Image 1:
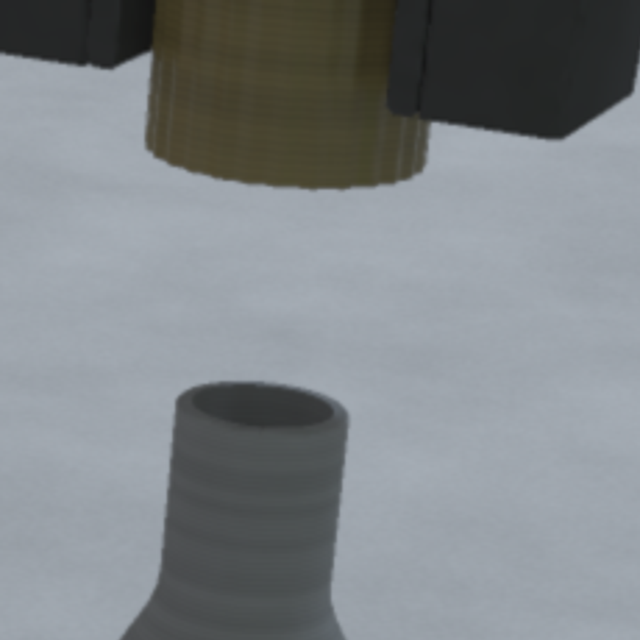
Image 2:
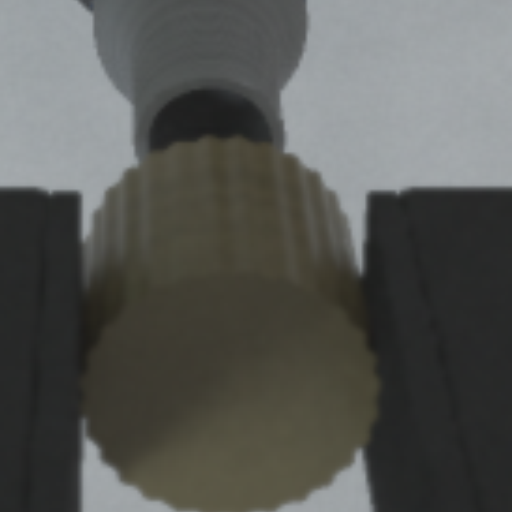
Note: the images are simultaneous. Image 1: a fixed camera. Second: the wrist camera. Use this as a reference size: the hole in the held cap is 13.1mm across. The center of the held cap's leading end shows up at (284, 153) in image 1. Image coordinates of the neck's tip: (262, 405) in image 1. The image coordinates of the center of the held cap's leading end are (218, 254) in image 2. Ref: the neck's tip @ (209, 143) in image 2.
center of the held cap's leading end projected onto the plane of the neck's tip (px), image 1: (258, 408)
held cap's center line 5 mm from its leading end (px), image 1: (292, 76)
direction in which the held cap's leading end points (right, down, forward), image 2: [0.00, -0.45, 0.89]
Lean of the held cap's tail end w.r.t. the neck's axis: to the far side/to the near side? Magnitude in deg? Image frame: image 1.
0°
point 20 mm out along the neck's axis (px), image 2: (221, 290)
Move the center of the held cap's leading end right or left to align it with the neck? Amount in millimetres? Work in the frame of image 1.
right, 0.2 mm
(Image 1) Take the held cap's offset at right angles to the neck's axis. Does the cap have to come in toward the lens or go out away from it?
out
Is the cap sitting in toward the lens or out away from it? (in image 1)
in
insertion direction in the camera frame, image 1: [-0.05, 0.93, 0.36]
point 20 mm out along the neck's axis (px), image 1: (293, 103)
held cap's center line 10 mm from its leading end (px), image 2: (225, 339)
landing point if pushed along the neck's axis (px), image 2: (209, 133)
